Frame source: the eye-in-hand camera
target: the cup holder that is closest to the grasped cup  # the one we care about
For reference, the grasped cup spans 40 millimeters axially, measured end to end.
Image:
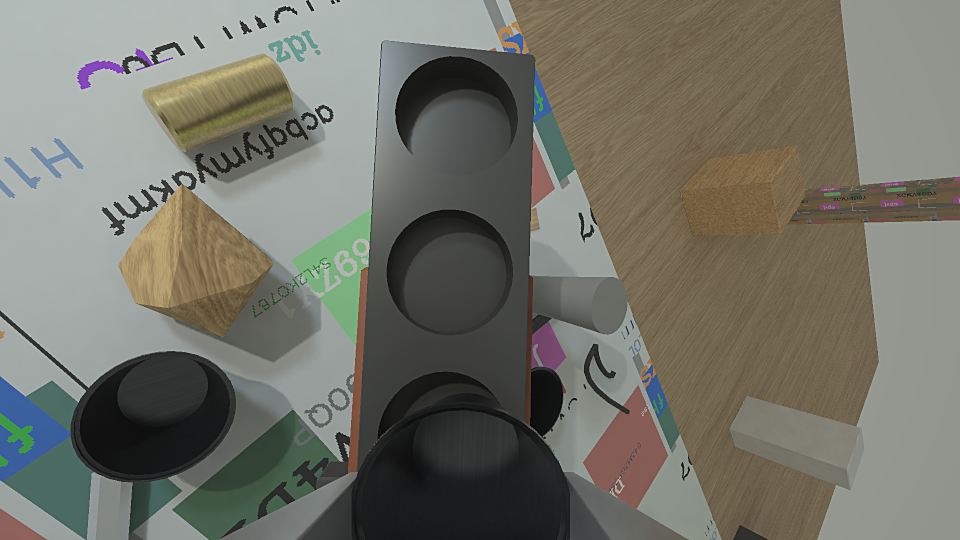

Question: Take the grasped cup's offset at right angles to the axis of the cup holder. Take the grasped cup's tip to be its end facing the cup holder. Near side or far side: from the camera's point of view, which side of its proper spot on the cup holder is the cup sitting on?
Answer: Far side
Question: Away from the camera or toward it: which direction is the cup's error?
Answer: Away from the camera.
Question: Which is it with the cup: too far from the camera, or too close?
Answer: Too far from the camera, 4.0 mm.
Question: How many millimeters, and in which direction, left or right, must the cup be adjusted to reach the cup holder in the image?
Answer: 7.6 mm, left
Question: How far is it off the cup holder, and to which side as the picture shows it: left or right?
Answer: 7.6 mm to the right
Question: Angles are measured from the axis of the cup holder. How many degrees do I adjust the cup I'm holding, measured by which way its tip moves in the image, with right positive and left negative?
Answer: -6°
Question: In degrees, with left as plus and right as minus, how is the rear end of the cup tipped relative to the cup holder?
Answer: +6°
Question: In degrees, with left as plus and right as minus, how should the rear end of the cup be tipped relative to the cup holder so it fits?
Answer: -6°
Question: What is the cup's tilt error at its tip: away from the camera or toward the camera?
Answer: The tip is off by 3° toward the camera.
